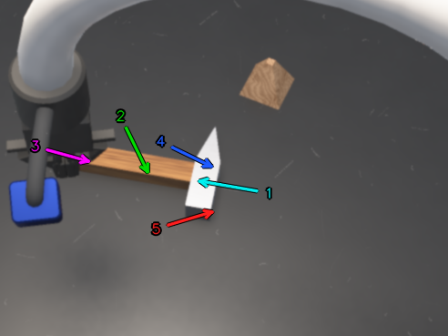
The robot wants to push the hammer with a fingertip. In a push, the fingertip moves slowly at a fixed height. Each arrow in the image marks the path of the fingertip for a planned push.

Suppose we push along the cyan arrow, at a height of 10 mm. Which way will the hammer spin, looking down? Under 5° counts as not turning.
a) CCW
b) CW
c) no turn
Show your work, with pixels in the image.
The push goes from [256, 191] to [199, 181].
In the image, it goes mostly left.
The center of mass is at [198, 178].
The push's line passes through the center of mass.
Pushing left, through the center of mass, slides it with almost no turn.
Answer: c
